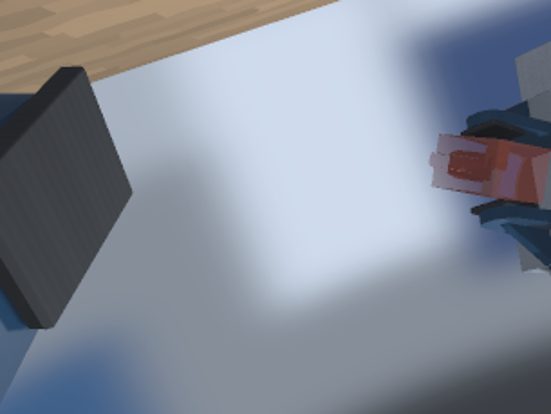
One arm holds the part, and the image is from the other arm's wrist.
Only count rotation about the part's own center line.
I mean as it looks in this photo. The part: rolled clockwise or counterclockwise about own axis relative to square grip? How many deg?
Clockwise, 23°
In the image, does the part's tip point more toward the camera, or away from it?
Toward
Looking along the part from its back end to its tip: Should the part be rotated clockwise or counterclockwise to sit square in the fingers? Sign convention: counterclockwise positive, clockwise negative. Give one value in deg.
-23
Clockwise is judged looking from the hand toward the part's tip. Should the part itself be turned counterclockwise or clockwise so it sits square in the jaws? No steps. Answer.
Clockwise
